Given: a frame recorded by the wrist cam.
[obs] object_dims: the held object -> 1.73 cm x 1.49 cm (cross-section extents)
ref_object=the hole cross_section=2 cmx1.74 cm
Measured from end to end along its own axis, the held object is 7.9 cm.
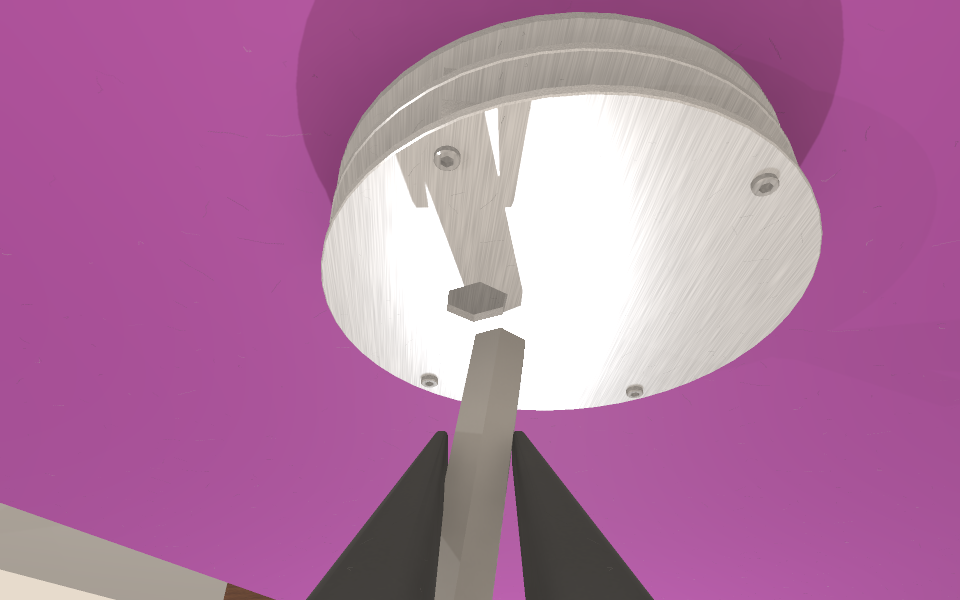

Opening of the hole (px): (476, 302)
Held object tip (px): (499, 346)
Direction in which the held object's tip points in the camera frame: [0.15, -0.70, 0.70]
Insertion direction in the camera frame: [0.00, -0.79, 0.61]
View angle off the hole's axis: 53 deg
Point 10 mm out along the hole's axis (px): (476, 330)
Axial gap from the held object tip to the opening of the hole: 9.6 mm
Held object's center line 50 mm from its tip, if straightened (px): (503, 513)
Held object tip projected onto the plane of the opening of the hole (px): (499, 320)
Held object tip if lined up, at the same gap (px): (476, 329)

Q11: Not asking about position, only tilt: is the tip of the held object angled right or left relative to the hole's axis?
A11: Right

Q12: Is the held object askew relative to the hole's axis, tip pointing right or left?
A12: Right

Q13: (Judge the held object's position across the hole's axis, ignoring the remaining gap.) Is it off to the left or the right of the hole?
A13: right

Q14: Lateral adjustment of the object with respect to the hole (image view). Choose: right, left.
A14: Left

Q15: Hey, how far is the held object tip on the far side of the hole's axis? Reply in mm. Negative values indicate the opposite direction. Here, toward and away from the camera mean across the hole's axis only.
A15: 9.2

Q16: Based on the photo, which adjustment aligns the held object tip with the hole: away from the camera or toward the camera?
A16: Toward

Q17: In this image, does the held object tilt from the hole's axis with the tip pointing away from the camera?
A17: Yes

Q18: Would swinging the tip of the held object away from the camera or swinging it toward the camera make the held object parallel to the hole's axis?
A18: Toward

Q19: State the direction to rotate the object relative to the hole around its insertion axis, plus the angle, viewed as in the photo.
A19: clockwise, 6°
